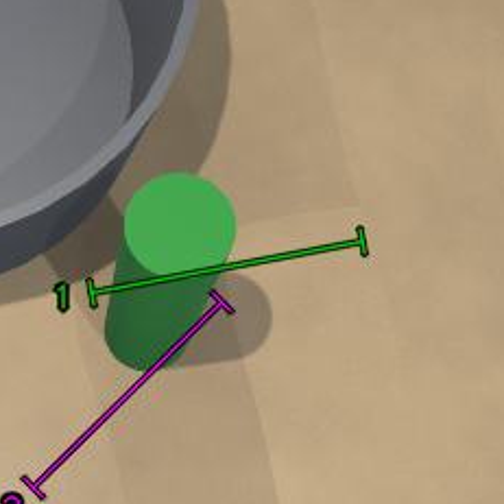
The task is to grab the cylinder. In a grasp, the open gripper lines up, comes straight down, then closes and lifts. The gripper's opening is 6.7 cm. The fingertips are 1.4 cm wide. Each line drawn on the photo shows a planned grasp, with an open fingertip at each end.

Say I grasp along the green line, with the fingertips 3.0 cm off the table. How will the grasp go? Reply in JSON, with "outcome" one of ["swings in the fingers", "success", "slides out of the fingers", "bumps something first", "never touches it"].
{"outcome": "success"}
